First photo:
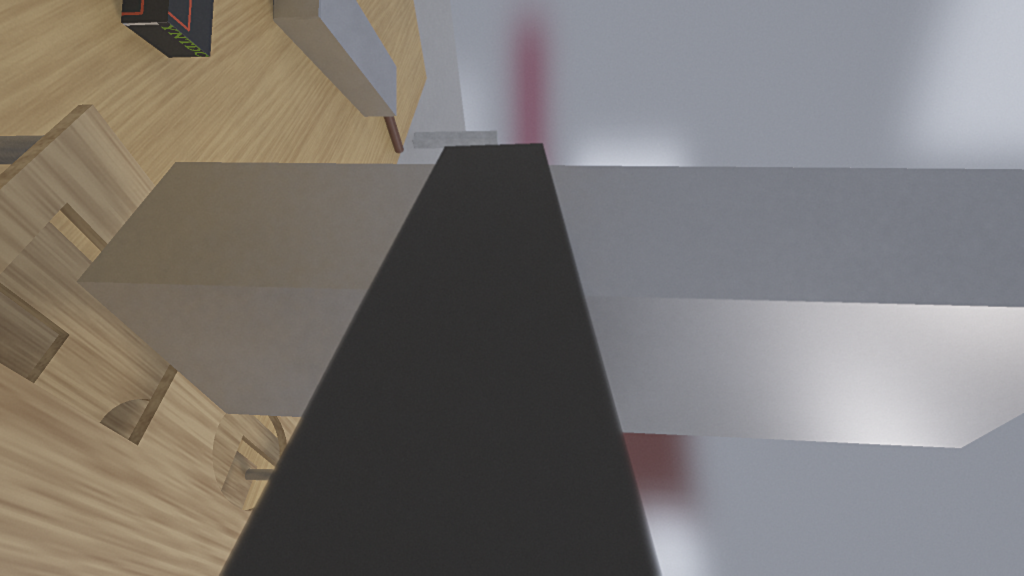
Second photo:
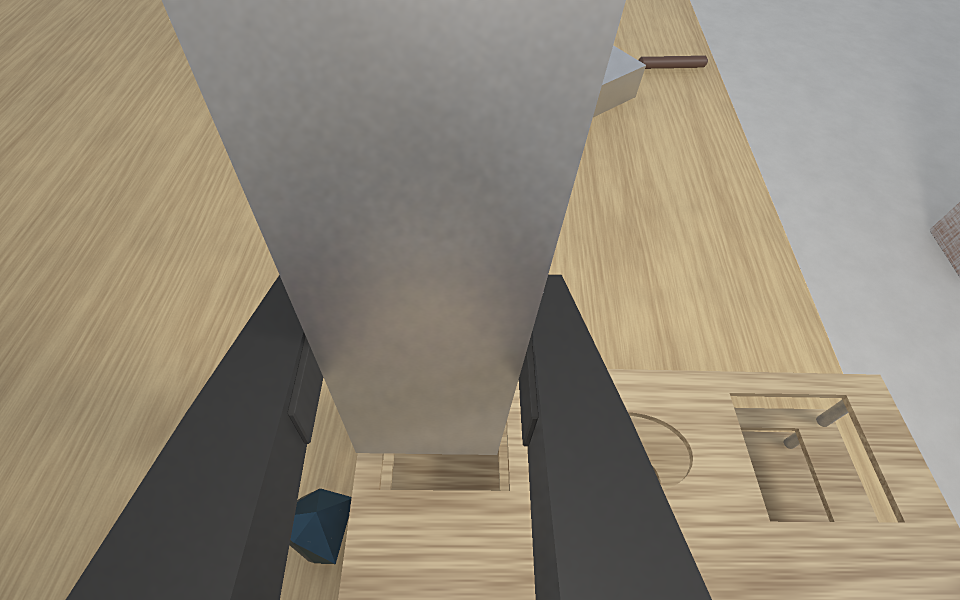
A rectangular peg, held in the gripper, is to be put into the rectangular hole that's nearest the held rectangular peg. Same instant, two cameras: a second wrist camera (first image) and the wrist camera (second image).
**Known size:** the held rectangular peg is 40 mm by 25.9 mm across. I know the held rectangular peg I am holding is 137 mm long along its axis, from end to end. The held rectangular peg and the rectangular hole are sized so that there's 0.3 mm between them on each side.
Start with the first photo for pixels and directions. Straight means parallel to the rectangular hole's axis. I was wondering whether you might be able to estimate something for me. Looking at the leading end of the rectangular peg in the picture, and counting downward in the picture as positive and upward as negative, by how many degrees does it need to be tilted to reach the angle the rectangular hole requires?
+1.6°
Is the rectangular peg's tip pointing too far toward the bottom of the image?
No
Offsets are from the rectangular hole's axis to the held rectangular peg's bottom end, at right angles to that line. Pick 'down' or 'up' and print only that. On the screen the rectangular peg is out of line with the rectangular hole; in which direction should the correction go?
down
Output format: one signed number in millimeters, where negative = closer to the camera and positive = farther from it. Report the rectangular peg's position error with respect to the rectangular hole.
-1.7
